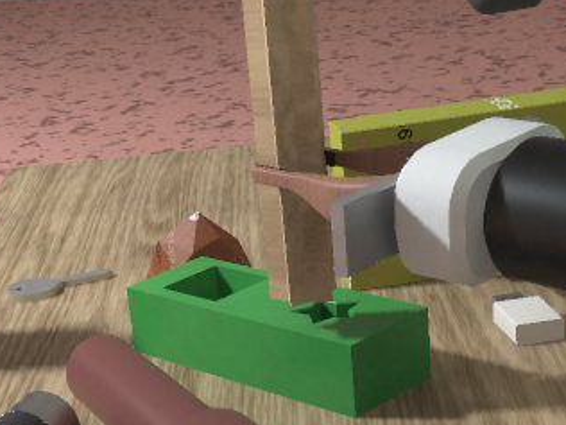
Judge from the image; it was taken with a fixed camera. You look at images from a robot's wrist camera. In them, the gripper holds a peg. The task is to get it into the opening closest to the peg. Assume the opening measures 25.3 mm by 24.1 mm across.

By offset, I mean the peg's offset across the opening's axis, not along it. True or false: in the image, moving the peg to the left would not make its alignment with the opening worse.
False

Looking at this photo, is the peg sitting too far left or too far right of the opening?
It's sitting too far left.

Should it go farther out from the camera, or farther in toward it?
Farther out from the camera, 15.6 mm.

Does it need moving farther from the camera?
Yes.

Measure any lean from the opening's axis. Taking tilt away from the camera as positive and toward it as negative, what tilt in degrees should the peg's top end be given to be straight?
-3.2°

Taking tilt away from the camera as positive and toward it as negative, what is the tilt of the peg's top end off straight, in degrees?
+3.2°
